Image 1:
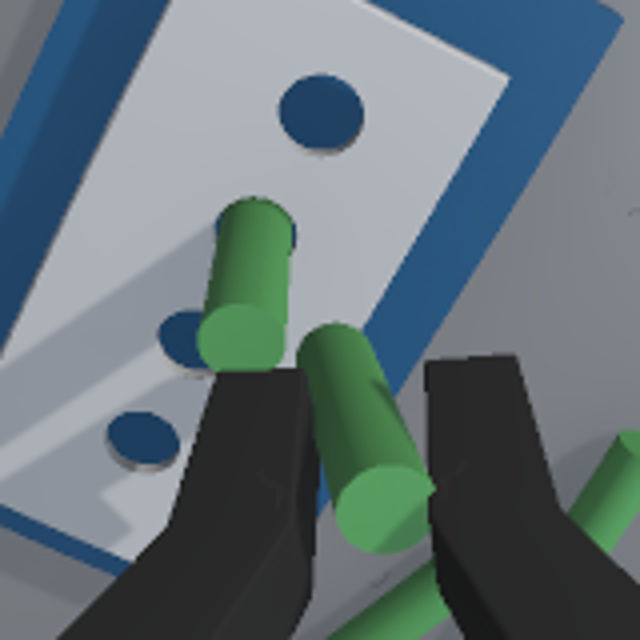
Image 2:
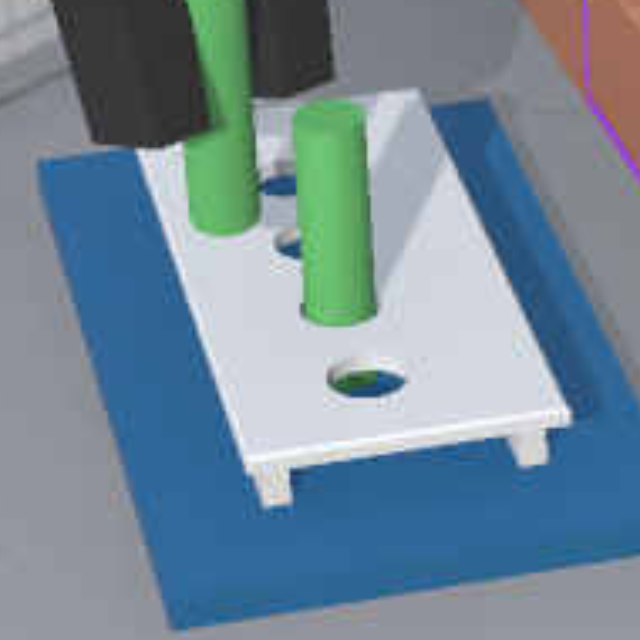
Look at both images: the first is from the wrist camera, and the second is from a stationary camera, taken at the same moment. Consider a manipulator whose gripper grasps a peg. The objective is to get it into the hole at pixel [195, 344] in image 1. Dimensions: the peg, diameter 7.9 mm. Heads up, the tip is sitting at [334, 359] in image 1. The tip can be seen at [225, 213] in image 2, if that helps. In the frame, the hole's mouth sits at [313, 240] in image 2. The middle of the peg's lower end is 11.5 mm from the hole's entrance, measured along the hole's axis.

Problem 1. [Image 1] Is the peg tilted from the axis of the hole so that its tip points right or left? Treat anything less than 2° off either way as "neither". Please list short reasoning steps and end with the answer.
Tip at [334, 359]
30 mm back along its center line: [382, 496]
If it were straight, that would be at [340, 544]
The difference has a component of 36.9 px right
At about 12.84 px/mm, that's 36.9 / 12.84 = 2.9 mm
Its back end leans asin(2.9 / 30) = 6° that way, so its tip points left
So: Left

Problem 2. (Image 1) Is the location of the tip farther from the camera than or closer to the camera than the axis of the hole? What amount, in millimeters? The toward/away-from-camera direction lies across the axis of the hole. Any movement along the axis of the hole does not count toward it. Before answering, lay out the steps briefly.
Image 1: tip at [334, 359], hole at [195, 344]
Image 2: tip at [225, 213], hole at [313, 240]
Let g be the gap along the axis, d the offset away from image 1's camera, and s the offset to the right in image 1
s ≈ 14.7 mm
In image 1 it looks -1.3 mm out along the axis: 0.5 g + 0.86 d - 0.1 s = -1.3
In image 2 it looks 3.6 mm out along the axis: 0.87 g + 0.42 d - 0.25 s = 3.6
Solving: g = 11.5 mm, d = -6.5 mm
So: Closer, 6.5 mm

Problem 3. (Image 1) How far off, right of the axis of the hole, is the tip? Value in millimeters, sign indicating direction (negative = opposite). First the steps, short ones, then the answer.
Tip at [334, 359], hole at [195, 344]
Gap along the axis ≈ 11.5 mm
Pushed straight in, it lands at [333, 307]
Its miss has a component of 133.8 px right
Scale that way ≈ 9.08 px/mm
Offset = 133.8 / 9.08 = 14.7 mm
So: 14.7

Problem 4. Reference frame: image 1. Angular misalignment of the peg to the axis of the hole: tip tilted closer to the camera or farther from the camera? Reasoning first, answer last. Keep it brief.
Tip at [334, 359]
30 mm back along its center line: [382, 496]
If it were straight, that would be at [340, 544]
The difference has a component of 46.2 px closer to the camera
At about 9.96 px/mm, that's 46.2 / 9.96 = 4.6 mm
Its back end leans asin(4.6 / 30) = 9° that way, so its tip points farther from the camera
So: Farther
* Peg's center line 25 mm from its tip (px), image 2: [209, 31]
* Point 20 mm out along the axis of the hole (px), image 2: [303, 83]
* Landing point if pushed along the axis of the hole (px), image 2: [232, 304]

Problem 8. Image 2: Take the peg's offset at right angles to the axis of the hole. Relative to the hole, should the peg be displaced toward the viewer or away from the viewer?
Away from the viewer
